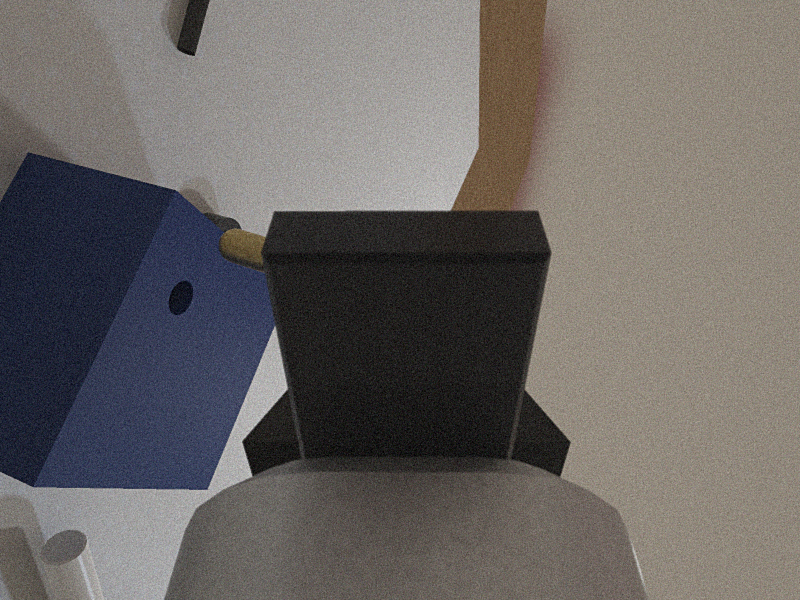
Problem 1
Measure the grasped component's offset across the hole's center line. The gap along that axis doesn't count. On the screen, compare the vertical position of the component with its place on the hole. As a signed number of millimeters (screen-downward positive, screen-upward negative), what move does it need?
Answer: +17.1 mm
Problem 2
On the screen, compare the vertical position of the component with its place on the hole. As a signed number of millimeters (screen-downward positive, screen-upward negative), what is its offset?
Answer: -17.1 mm
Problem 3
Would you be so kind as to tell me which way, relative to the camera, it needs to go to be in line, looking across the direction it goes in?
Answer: Away from the camera
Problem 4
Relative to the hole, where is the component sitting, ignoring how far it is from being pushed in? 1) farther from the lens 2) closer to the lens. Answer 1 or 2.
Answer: 2
